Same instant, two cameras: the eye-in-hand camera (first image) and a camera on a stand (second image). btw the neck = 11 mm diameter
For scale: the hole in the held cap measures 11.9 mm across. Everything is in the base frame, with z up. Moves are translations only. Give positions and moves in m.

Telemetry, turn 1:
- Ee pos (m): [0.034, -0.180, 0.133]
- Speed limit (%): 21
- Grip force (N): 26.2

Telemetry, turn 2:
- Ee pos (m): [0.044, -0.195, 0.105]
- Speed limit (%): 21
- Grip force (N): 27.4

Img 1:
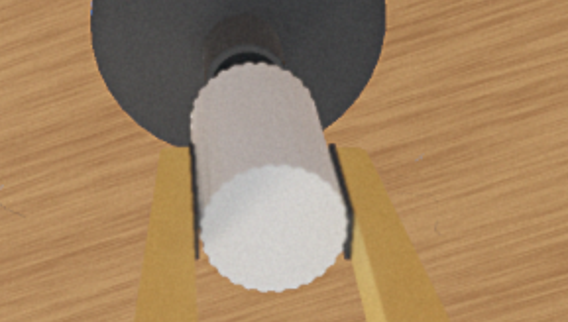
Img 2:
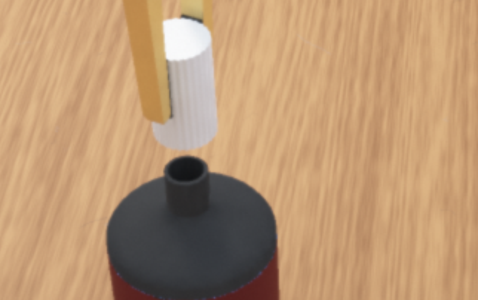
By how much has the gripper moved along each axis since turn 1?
[0.010, -0.015, -0.028]
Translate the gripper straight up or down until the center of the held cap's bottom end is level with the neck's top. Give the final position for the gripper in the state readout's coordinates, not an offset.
[0.044, -0.195, 0.092]
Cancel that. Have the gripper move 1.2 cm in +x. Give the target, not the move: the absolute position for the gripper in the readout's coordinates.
[0.056, -0.195, 0.105]
